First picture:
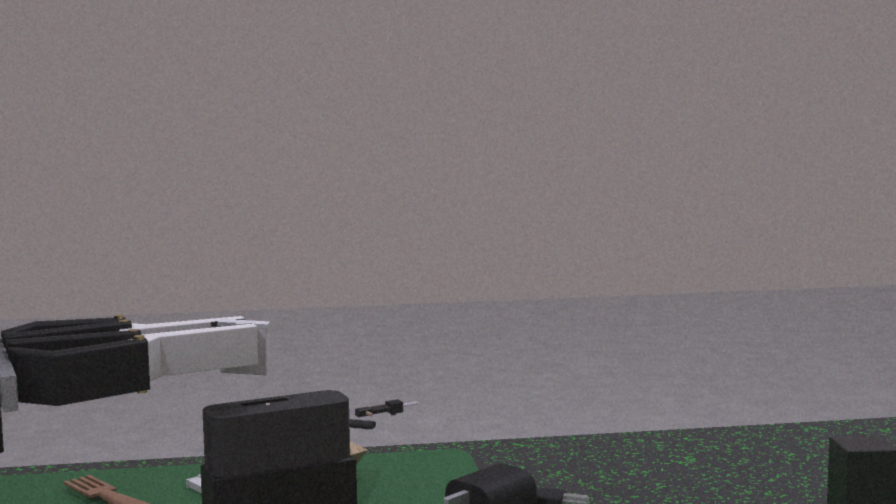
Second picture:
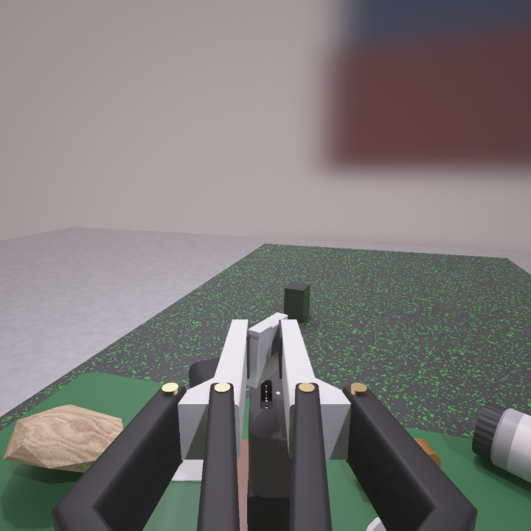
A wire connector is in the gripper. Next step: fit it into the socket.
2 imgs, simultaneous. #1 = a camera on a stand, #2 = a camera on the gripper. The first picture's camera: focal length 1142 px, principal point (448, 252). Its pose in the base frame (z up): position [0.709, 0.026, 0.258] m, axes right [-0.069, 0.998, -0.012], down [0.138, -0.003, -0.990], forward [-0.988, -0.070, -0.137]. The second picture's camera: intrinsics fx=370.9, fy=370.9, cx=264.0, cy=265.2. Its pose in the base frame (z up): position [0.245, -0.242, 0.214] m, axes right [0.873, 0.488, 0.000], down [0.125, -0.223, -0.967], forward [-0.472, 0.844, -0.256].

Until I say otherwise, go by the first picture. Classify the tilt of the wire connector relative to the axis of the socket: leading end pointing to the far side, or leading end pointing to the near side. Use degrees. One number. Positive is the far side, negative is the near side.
4
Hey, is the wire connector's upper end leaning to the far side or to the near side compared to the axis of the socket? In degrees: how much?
4° to the near side
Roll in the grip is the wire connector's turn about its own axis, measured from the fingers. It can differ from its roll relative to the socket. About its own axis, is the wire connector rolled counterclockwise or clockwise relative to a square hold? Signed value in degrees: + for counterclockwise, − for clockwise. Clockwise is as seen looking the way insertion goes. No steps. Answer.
-31
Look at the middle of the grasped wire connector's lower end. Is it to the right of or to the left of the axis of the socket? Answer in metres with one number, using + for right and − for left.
-0.0094
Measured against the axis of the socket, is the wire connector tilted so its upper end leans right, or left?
right
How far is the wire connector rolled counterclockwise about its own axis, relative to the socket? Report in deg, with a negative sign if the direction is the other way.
-31
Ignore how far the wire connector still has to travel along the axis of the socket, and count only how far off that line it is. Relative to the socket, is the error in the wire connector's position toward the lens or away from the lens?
Toward the lens
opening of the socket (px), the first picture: (264, 401)
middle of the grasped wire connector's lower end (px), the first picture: (244, 372)
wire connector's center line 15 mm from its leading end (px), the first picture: (244, 343)
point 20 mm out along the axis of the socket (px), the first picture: (263, 362)
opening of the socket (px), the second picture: (266, 393)
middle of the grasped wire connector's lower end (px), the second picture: (265, 375)
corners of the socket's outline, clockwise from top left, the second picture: (260, 380), (271, 380), (272, 409), (260, 409)
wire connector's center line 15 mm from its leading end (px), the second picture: (267, 344)
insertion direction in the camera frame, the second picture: [0.00, 0.97, 0.26]
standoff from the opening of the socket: 0.0157 m
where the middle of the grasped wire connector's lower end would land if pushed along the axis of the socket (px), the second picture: (265, 405)
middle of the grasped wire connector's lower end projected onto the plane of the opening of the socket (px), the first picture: (245, 403)
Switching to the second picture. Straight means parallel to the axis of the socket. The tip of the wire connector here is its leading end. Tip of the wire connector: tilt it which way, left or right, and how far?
4° to the right
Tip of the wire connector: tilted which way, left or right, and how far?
4° to the left
